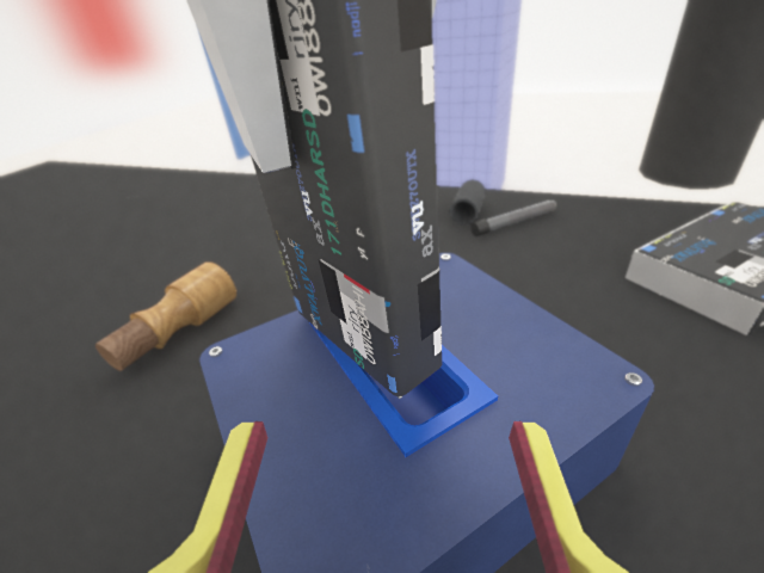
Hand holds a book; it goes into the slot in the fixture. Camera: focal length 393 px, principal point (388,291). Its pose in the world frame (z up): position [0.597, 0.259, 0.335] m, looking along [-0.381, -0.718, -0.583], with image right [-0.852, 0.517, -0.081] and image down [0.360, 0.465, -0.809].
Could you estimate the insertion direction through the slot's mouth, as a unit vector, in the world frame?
[0.00, 0.00, -1.00]
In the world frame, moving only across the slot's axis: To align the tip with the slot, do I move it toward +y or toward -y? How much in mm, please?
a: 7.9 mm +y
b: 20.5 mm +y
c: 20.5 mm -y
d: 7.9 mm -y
a
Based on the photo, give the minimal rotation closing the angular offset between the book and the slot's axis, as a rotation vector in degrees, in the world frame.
[0, -1, 0]
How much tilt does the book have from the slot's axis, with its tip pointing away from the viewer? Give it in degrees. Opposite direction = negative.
1
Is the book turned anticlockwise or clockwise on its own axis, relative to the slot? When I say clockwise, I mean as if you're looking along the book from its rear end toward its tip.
anticlockwise
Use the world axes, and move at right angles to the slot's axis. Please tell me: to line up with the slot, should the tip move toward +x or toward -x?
-x
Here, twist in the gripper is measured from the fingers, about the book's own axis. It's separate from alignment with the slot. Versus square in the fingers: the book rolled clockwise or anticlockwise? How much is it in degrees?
10° anticlockwise
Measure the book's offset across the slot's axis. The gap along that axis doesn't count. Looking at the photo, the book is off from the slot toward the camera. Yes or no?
No
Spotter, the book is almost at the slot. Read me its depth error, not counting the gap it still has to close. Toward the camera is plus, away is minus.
-5.5 mm
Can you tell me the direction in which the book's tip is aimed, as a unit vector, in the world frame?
[-0.03, 0.00, -1.00]
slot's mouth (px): (386,348)
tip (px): (363,336)
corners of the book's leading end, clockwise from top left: (299,311), (336,291), (442,366), (400,399)
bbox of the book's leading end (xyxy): [299, 291, 442, 399]
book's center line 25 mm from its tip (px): (351,273)
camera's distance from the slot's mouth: 12.7 cm
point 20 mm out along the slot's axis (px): (381,298)
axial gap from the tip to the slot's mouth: 1.5 mm
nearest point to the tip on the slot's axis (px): (386,344)
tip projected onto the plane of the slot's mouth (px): (363,339)
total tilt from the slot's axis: 1°
